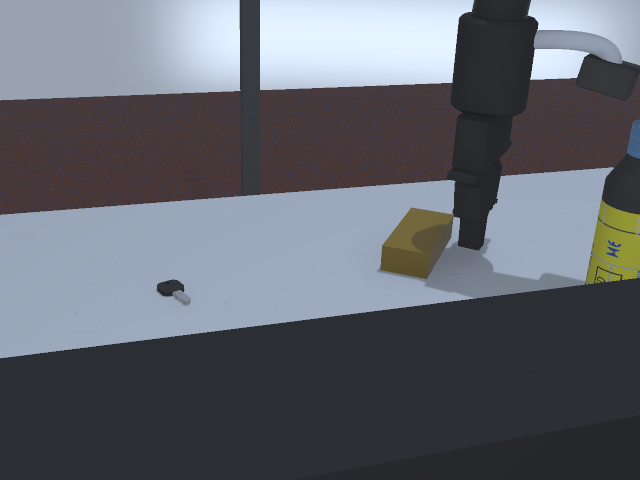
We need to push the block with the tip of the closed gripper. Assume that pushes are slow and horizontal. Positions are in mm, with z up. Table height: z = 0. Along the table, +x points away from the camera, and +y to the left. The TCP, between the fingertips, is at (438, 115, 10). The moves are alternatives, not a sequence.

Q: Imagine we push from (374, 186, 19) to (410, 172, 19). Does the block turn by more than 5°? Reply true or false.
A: false

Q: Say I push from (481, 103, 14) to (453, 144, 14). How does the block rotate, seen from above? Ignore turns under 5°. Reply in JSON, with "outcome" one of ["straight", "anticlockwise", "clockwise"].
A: {"outcome": "anticlockwise"}

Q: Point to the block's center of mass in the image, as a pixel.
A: (418, 241)

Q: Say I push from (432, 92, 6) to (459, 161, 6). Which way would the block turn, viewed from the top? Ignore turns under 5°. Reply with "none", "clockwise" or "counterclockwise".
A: counterclockwise

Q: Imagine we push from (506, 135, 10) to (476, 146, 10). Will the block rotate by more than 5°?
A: No

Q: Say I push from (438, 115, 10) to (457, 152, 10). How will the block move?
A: It slides, and turns counterclockwise by about 25° (seen from above).

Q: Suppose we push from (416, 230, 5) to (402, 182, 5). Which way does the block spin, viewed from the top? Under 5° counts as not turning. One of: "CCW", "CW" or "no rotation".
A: CCW

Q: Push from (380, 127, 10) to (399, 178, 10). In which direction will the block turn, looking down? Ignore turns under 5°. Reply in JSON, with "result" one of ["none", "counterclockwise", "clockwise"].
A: {"result": "clockwise"}

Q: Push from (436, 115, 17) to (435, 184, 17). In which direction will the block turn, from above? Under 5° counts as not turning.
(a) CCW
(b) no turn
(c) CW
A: c

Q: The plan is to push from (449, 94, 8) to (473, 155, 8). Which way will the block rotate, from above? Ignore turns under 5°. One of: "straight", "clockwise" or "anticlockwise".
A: anticlockwise
